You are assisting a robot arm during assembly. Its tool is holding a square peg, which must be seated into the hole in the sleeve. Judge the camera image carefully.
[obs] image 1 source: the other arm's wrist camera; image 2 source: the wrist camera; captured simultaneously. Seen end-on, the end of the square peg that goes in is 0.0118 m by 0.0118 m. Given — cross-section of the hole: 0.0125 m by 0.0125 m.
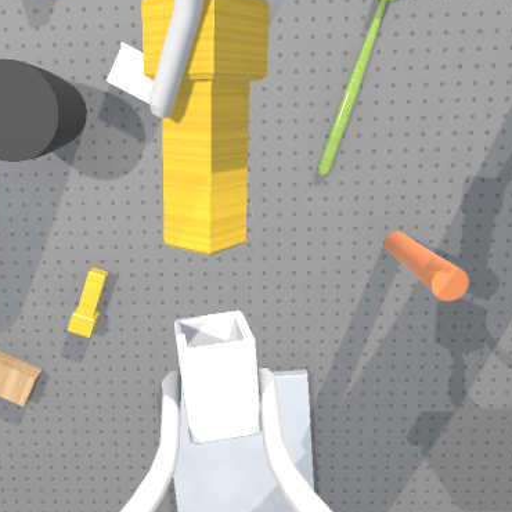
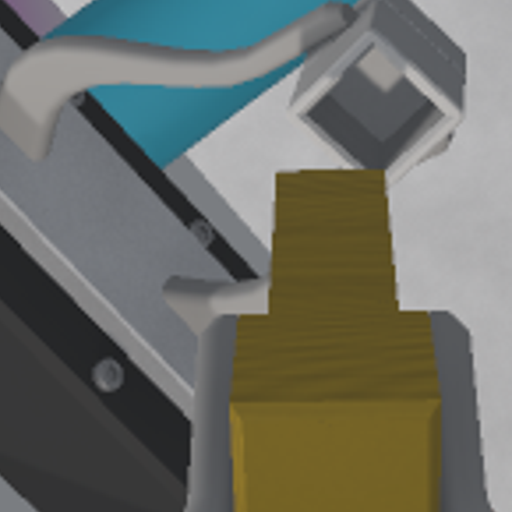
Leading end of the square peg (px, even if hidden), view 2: (331, 214)

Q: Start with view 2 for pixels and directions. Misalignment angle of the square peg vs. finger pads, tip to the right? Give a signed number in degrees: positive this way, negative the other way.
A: 0
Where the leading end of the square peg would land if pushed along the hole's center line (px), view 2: (347, 140)
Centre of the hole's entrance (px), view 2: (374, 116)
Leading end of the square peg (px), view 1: (205, 245)
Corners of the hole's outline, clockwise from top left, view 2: (304, 115), (373, 48), (446, 116), (376, 181)

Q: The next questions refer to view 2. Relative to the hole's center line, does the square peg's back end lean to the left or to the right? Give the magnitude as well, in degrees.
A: 6° right

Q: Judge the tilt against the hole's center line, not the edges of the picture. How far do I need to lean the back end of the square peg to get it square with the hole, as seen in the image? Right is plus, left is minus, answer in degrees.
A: -6°
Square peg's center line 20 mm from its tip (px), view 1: (205, 146)

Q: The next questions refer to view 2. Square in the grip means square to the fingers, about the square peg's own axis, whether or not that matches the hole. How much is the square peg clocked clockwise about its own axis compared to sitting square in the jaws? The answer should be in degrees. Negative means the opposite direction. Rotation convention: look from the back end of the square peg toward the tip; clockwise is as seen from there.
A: 0
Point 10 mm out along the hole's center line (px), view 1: (208, 288)
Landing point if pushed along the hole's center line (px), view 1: (215, 339)
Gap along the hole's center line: 21.5 mm

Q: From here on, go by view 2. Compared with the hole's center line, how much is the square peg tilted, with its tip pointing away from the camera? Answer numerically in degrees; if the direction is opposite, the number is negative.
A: -1
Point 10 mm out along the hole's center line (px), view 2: (369, 147)

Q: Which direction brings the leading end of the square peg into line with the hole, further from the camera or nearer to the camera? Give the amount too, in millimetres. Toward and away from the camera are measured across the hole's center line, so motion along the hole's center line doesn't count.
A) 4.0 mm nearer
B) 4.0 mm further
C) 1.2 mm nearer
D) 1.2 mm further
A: A
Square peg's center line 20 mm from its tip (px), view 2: (333, 312)
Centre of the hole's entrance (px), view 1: (212, 329)
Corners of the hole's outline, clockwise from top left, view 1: (182, 321), (234, 314), (245, 338), (187, 346)

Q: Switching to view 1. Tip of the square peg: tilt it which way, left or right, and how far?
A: 6° to the right

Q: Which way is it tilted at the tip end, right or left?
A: left

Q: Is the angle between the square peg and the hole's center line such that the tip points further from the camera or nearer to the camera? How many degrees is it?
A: 3° nearer

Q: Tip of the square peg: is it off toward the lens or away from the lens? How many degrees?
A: Toward the lens, 3°
